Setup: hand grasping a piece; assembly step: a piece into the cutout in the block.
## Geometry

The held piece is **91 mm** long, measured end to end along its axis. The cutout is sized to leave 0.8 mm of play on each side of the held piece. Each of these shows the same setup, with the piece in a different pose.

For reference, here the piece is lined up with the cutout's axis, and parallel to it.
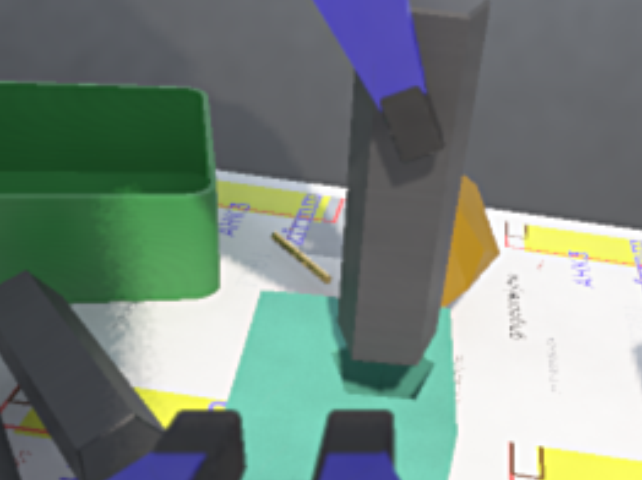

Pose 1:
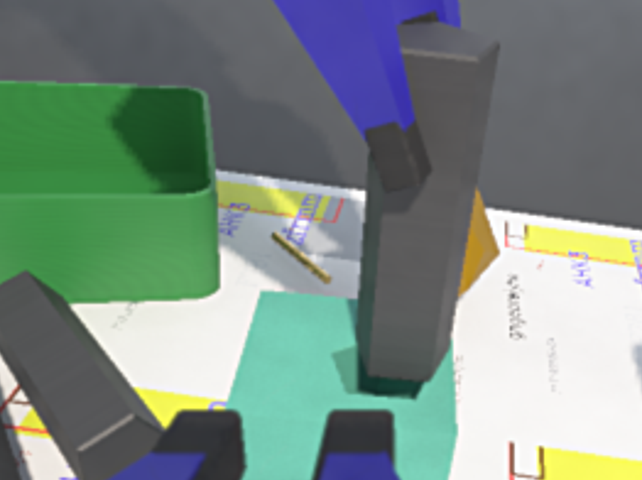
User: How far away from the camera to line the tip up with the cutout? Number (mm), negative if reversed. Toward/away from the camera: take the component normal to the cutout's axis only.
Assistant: -6.3

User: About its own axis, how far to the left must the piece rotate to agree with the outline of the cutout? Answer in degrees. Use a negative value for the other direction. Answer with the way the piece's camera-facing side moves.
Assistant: -2

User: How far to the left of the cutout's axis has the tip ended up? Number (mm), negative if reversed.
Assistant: -4.9

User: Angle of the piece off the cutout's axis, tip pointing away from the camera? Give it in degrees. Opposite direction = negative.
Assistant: 0

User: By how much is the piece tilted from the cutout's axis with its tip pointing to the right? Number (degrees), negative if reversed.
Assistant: 1
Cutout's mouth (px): (383, 366)
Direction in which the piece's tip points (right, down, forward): [-0.10, 0.79, 0.60]

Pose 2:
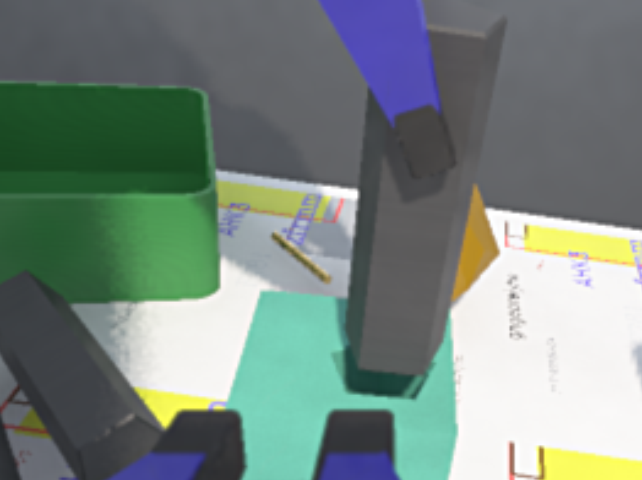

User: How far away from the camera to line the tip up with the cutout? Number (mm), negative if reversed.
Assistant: 0.9

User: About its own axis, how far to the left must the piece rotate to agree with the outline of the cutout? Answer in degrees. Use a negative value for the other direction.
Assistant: -1

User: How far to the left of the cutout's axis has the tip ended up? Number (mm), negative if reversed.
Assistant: -2.1

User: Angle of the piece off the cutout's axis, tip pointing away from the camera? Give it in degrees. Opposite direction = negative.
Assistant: 1

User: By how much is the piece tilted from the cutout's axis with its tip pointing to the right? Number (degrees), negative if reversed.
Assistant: -1
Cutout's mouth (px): (383, 366)
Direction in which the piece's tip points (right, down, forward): [-0.13, 0.78, 0.62]

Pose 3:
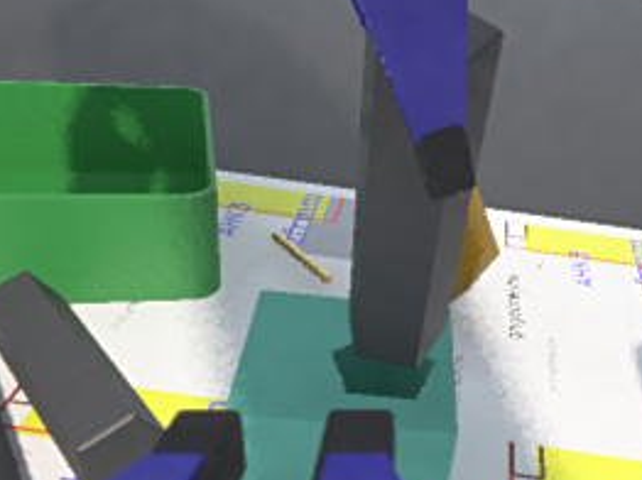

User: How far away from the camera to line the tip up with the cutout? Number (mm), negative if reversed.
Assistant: -4.0

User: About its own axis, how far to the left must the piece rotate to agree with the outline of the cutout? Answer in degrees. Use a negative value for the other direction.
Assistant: -9

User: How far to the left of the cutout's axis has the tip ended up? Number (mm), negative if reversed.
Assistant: -1.7

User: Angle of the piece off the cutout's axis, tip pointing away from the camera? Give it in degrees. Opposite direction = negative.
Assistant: 12
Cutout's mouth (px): (383, 366)
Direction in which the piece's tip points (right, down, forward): [-0.10, 0.65, 0.75]

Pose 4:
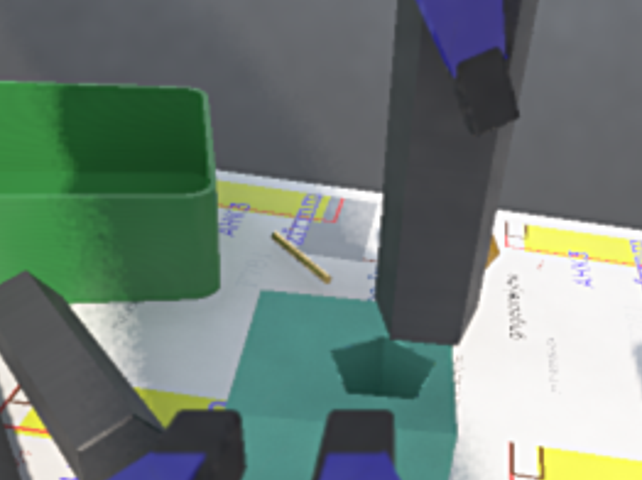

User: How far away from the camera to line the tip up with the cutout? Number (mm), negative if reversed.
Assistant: 3.3

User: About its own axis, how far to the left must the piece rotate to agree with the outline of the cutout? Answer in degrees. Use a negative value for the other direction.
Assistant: -1

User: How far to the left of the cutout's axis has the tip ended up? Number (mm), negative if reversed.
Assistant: -9.9

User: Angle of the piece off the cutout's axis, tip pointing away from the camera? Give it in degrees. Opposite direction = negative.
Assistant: 6

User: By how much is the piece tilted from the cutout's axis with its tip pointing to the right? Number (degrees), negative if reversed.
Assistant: 1
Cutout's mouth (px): (383, 366)
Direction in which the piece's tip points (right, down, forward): [-0.09, 0.72, 0.68]

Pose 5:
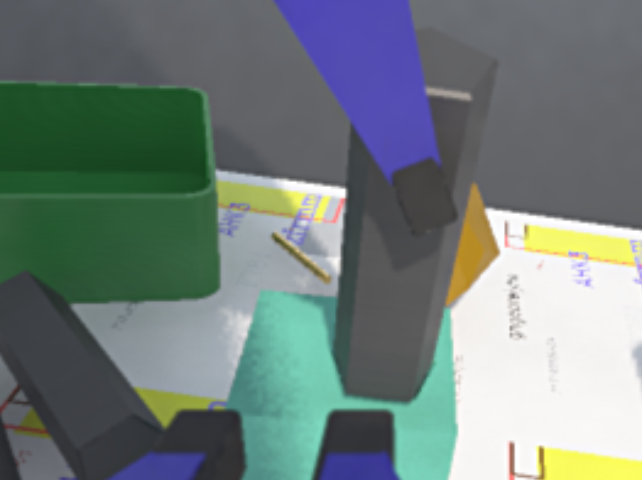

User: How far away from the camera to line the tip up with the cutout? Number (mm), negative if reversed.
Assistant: 6.5

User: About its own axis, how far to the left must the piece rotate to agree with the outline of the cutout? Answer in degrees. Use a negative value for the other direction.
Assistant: -2

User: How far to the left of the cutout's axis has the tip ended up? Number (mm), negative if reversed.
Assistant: 0.3

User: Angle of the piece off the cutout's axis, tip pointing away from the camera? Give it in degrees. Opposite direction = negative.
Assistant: 10

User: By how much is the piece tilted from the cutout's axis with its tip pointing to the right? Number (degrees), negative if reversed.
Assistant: -1
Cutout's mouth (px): (383, 366)
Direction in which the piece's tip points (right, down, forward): [-0.12, 0.67, 0.73]

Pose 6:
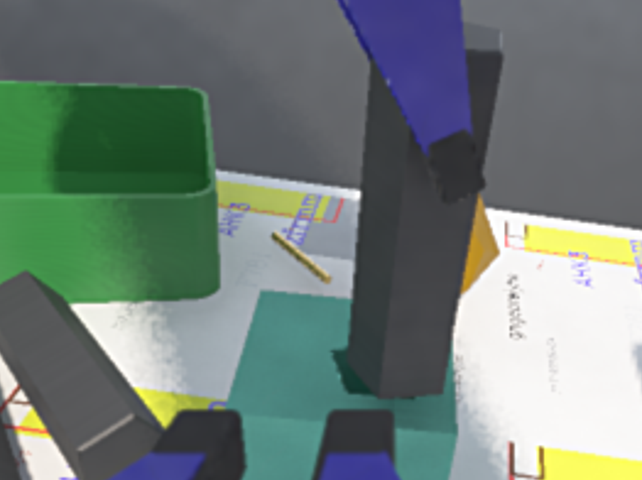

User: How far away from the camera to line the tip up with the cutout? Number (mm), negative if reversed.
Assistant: 7.7

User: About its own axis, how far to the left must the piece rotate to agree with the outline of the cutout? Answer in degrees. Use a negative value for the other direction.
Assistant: 15

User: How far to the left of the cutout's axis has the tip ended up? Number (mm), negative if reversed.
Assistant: -4.9

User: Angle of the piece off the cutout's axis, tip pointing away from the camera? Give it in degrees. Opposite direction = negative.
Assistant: 0

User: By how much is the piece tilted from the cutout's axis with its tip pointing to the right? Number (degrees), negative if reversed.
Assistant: 0
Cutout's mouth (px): (383, 366)
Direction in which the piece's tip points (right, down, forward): [-0.11, 0.79, 0.60]

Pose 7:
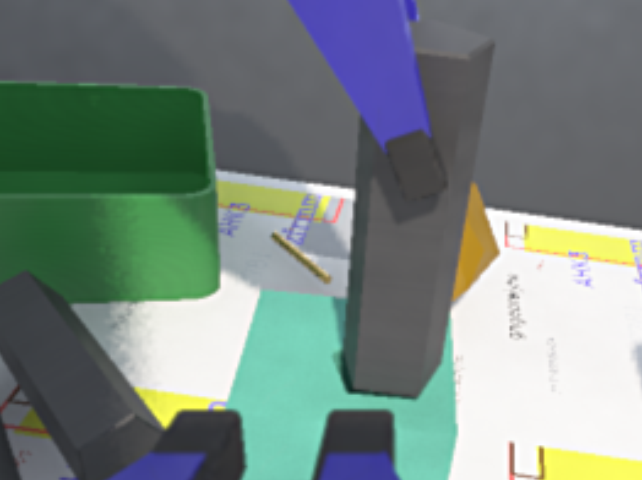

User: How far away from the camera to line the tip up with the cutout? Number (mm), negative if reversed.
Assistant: 4.3

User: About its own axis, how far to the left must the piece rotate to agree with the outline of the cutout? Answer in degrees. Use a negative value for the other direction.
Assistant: -4

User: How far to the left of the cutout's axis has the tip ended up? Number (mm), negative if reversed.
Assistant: -2.2

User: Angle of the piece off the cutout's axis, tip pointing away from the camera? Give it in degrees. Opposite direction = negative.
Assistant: -1

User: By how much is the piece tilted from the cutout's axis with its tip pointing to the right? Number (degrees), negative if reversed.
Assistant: 0
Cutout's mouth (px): (383, 366)
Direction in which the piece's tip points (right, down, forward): [-0.10, 0.80, 0.59]
